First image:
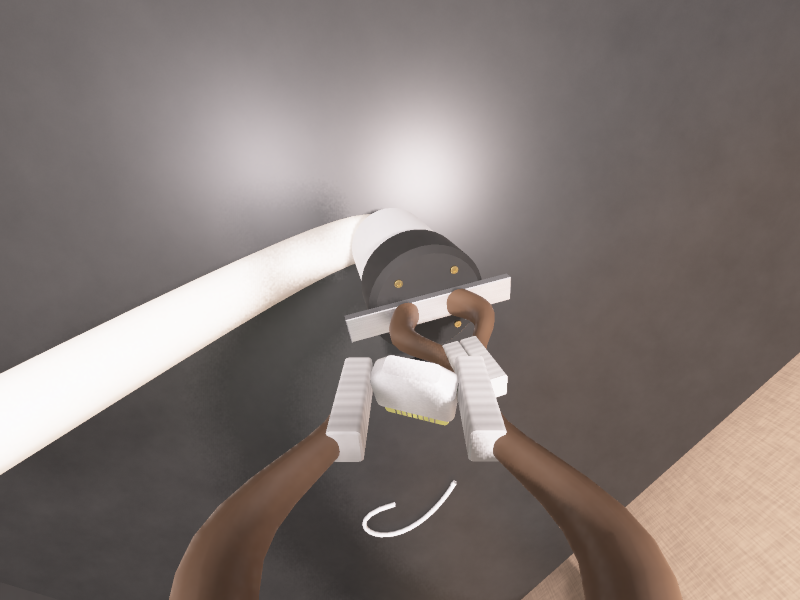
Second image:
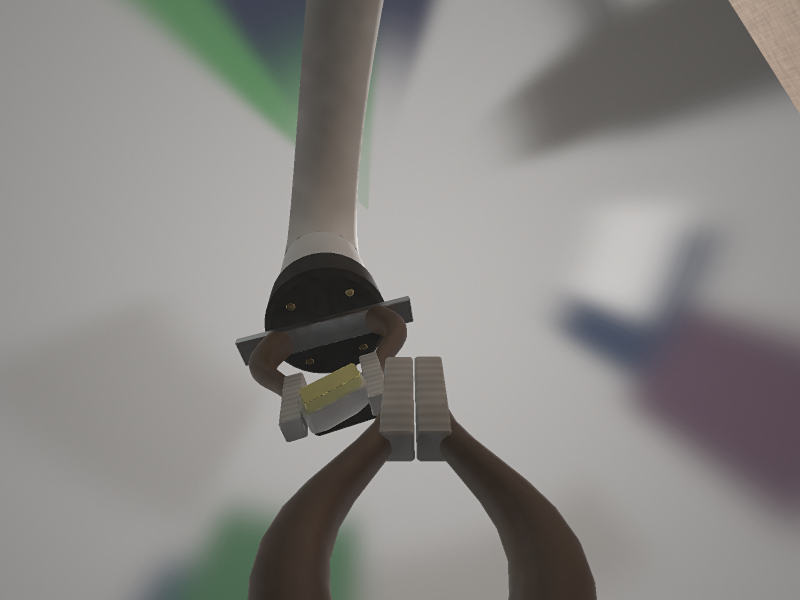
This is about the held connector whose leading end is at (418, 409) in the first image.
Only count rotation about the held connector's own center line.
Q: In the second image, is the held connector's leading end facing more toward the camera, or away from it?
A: Toward
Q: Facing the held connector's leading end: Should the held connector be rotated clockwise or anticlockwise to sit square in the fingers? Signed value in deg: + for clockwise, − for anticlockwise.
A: 16.0
